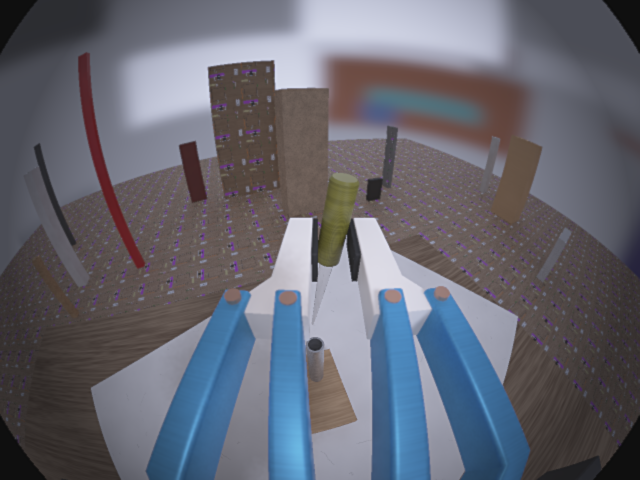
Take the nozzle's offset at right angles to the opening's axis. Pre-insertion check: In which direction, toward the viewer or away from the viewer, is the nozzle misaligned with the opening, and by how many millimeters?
Away from the viewer, 4 mm
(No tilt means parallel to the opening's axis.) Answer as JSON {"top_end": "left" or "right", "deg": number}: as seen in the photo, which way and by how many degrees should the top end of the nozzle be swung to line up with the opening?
{"top_end": "left", "deg": 8}
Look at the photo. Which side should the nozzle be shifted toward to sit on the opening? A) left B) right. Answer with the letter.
B
